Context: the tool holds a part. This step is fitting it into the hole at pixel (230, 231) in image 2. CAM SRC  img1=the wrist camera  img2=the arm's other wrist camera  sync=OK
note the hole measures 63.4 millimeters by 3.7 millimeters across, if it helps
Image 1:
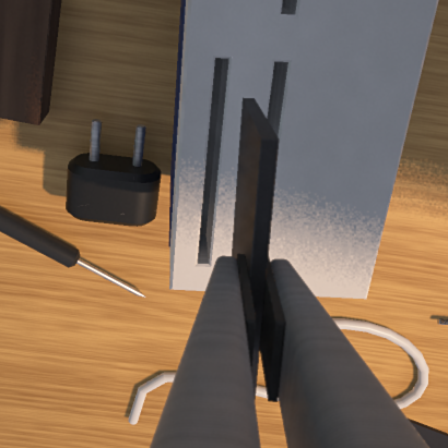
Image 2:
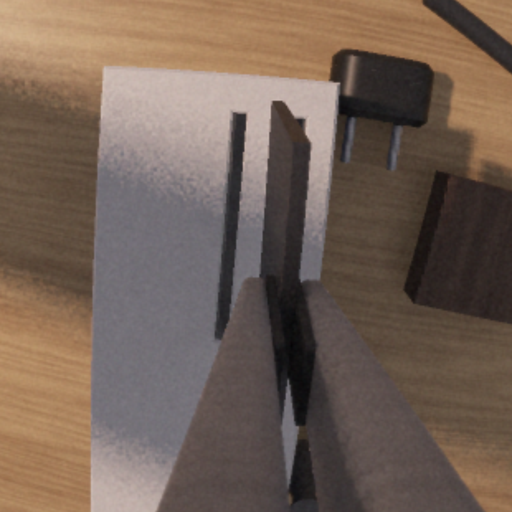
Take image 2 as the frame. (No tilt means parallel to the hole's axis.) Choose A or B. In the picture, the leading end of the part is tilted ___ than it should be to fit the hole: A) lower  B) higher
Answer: B
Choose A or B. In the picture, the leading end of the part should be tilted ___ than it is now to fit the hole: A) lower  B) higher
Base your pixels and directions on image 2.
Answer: A
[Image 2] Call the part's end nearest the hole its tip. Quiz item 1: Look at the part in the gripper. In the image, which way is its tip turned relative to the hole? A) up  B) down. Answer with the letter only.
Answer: A
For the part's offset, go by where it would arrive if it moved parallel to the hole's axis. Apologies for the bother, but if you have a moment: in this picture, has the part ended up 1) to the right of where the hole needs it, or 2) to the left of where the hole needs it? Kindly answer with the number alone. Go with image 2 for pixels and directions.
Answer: 1
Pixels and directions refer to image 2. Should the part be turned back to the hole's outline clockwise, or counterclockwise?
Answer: clockwise
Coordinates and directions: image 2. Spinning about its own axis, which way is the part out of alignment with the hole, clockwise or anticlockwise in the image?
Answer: It's out anticlockwise.
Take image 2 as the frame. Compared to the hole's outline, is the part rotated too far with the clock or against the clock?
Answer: against
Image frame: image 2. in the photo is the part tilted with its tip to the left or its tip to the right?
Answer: left
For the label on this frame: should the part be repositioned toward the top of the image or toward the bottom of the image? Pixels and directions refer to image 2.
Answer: Bottom
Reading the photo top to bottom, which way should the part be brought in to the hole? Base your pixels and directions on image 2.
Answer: Toward the bottom
